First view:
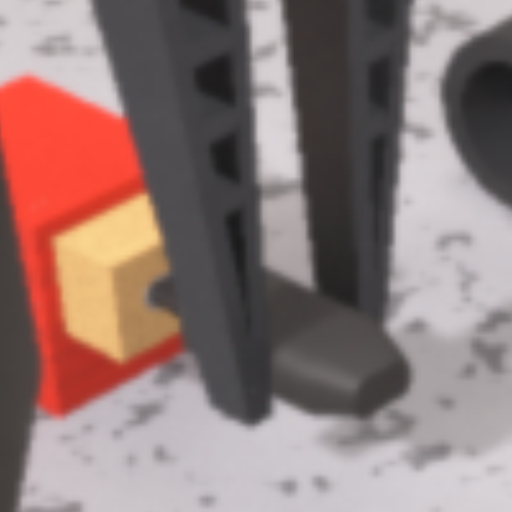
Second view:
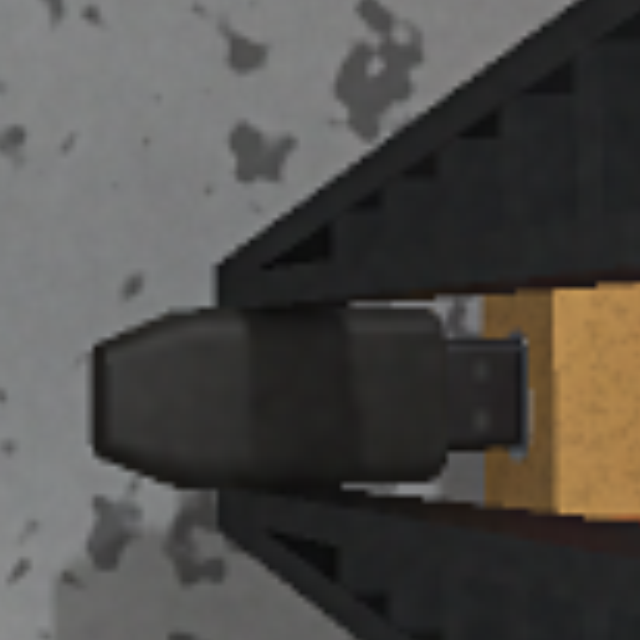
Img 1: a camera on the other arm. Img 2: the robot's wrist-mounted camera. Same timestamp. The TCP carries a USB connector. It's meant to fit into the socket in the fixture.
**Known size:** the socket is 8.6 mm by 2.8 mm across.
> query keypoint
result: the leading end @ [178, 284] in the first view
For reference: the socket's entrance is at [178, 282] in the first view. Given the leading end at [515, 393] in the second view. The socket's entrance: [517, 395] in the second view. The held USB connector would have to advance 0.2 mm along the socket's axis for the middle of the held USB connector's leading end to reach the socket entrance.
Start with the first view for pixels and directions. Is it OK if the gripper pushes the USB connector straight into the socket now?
Yes. It's lined up and straight, so guide it straight in.
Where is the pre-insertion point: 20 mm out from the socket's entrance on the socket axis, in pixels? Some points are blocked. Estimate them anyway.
[302, 345]
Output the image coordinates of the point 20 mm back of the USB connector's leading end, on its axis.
[302, 347]
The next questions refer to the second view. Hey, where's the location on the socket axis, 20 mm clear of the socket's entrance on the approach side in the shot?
[263, 400]
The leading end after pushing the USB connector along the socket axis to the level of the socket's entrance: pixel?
[516, 393]
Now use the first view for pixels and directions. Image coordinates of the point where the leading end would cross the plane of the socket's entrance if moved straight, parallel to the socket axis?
[177, 283]
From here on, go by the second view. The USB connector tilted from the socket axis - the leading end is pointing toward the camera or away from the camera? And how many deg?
0 deg
